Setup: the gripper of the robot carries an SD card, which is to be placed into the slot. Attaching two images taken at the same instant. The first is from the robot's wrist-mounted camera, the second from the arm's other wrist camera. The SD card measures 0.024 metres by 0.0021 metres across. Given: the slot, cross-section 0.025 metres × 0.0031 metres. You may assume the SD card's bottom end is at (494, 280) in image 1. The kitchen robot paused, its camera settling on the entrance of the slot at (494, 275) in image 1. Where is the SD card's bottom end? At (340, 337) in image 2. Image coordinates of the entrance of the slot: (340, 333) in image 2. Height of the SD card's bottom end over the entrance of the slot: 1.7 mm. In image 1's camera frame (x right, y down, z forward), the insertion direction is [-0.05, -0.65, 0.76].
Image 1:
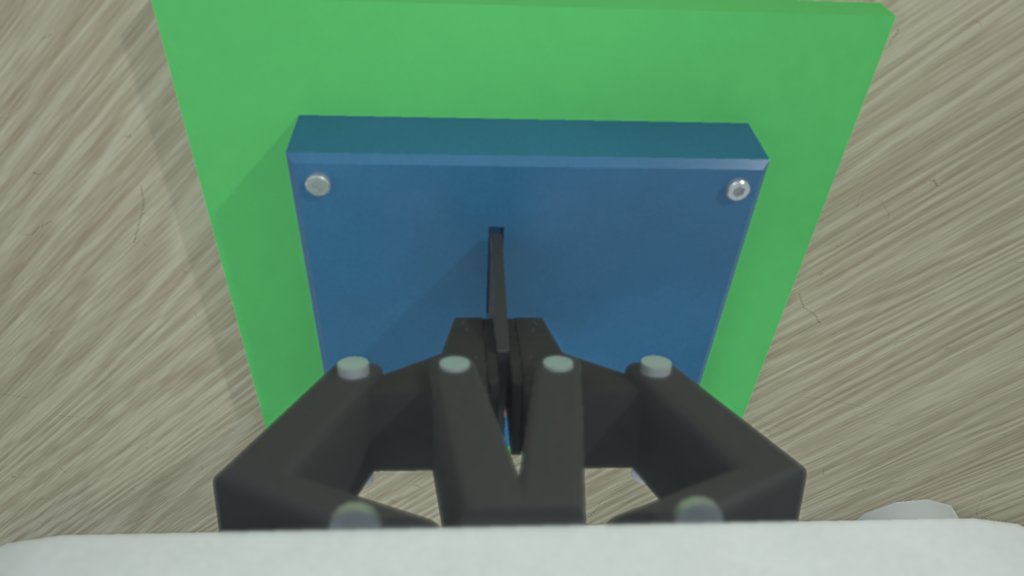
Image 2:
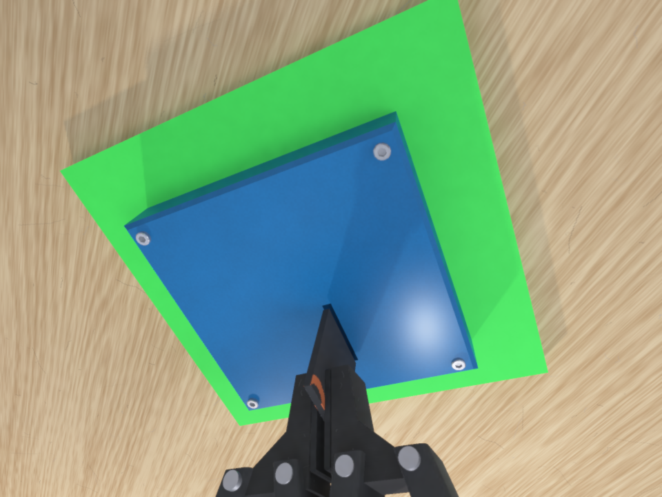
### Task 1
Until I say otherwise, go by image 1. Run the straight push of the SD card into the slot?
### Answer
Yes. It's lined up and straight, so push it straight in.

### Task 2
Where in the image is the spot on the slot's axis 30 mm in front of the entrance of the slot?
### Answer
(499, 383)

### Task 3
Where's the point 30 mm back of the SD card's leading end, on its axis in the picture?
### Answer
(500, 390)

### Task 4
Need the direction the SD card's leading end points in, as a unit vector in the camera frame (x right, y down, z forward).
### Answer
[-0.05, -0.65, 0.76]

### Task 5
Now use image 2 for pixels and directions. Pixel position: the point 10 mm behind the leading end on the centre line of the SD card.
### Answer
(336, 358)

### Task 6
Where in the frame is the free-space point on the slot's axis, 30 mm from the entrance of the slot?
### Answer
(327, 405)

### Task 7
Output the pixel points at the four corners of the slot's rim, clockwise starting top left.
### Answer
(322, 305), (330, 303), (358, 360), (350, 361)

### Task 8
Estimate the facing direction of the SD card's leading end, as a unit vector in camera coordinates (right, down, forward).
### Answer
[0.14, -0.48, 0.87]

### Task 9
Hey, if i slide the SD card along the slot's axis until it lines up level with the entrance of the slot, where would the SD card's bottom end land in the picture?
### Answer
(340, 333)

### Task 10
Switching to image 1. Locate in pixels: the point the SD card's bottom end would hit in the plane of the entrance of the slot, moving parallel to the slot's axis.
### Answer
(494, 275)
